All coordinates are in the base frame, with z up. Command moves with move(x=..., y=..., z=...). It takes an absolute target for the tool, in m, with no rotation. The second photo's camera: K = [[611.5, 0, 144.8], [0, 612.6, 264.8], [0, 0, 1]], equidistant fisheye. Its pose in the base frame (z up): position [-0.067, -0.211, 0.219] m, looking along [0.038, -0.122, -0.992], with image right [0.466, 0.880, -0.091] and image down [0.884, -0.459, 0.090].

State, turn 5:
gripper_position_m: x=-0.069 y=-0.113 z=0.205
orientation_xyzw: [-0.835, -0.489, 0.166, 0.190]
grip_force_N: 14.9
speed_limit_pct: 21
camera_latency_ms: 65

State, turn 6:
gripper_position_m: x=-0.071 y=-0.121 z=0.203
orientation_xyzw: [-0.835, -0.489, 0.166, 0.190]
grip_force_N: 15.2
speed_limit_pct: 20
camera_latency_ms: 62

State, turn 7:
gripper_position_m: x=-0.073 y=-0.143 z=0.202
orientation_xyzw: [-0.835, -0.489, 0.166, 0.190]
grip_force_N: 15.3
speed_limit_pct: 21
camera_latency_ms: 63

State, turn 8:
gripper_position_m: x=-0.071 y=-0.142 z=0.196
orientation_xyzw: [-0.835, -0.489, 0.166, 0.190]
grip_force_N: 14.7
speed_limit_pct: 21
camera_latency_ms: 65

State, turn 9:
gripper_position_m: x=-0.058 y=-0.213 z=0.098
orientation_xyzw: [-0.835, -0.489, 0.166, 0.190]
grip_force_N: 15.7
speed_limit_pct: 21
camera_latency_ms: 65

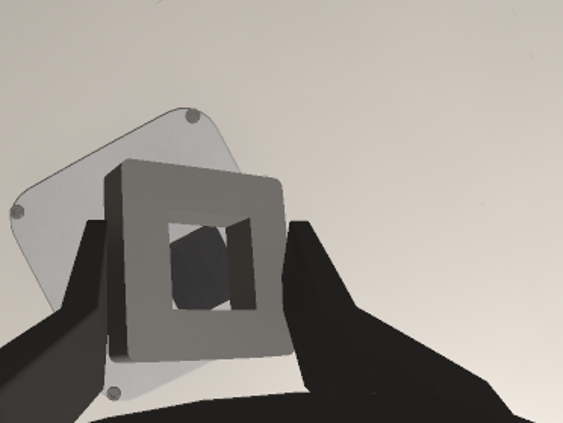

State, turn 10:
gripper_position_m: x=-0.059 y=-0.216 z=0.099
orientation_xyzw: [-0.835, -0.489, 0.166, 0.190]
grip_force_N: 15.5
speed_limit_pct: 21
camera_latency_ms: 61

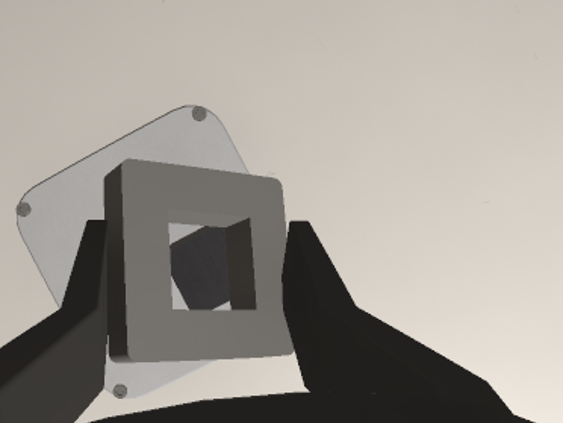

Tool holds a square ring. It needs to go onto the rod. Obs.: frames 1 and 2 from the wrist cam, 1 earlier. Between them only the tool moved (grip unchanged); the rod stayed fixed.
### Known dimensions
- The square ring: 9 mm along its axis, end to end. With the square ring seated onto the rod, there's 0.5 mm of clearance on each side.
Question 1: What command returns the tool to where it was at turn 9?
move(x=-0.058, y=-0.213, z=0.098)
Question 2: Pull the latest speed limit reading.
21%
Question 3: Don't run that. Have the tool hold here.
move(x=-0.059, y=-0.216, z=0.099)
